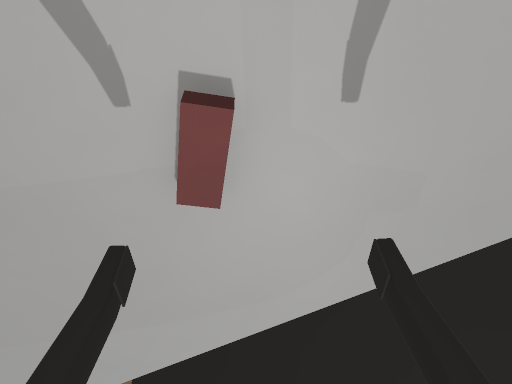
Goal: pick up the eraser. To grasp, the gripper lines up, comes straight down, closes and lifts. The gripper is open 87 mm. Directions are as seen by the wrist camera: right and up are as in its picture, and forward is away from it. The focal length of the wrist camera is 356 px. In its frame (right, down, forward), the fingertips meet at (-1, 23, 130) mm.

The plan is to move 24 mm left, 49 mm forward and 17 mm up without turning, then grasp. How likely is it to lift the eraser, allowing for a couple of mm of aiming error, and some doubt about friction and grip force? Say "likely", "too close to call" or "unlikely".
too close to call
